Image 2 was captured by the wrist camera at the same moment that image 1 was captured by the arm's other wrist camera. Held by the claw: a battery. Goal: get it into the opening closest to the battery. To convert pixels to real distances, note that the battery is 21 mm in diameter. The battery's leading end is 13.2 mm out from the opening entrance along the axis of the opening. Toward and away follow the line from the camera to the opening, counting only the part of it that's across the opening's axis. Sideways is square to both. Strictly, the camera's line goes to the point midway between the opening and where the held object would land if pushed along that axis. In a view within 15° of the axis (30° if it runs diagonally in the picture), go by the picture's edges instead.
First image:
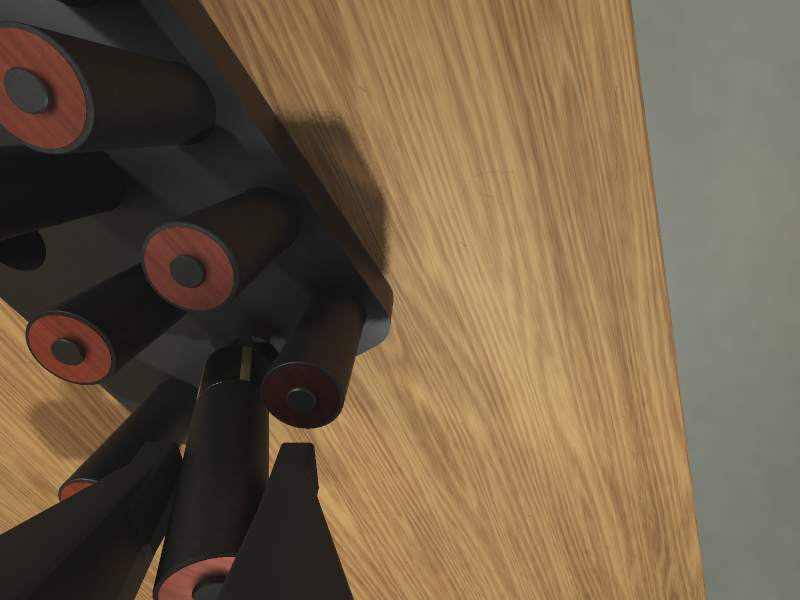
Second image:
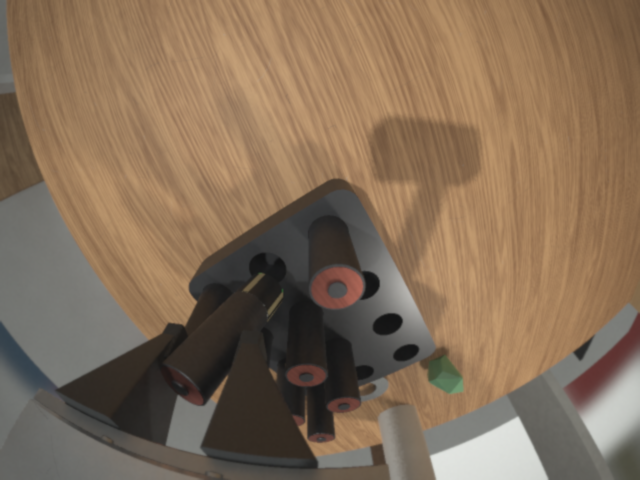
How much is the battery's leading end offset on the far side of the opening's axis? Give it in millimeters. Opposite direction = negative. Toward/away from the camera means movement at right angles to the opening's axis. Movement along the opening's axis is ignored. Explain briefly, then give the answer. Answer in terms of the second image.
The second image: tip at (265, 290), opening at (267, 269)
The first image: tip at (237, 369), opening at (253, 360)
Let g be the gap along the axis, d the offset away from the second image's camera, and s the offset to the right in the second image
s ≈ 1.5 mm
In the second image it looks 11.2 mm out along the axis: 0.55 g + 0.84 d - 0.01 s = 11.2
In the first image it looks 5.3 mm out along the axis: 0.64 g - 0.72 d + 0.26 s = 5.3
Solving: g = 13.1 mm, d = 4.8 mm
=> 4.8

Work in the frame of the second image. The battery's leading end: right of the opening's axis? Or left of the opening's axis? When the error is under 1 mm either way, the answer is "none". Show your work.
Tip at (265, 290), opening at (267, 269)
Gap along the axis ≈ 13.2 mm
Pushed straight in, it lands at (268, 276)
Its miss has a component of 2.7 px right
Scale that way ≈ 1.77 px/mm
Offset = 2.7 / 1.77 = 1.5 mm
=> right

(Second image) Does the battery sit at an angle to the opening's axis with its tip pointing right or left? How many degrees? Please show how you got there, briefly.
Tip at (265, 290)
50 mm back along its center line: (211, 352)
If it were straight, that would be at (250, 366)
The difference has a component of 41.8 px left
At about 2.57 px/mm, that's 41.8 / 2.57 = 16.3 mm
Its tail end leans asin(16.3 / 50) = 19° that way, so its tip points right
=> right, 19°

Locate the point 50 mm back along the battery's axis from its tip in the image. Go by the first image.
(223, 496)

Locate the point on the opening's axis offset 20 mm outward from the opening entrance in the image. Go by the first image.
(231, 392)

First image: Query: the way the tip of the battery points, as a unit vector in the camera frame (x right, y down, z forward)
[-0.30, -0.48, 0.83]

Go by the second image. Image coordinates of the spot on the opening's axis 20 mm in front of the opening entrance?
(262, 290)

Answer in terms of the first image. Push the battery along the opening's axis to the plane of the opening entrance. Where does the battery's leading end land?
(251, 349)

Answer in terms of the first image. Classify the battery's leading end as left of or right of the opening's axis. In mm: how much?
left, 3.1 mm

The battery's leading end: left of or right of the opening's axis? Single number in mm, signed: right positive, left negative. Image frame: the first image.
-3.1
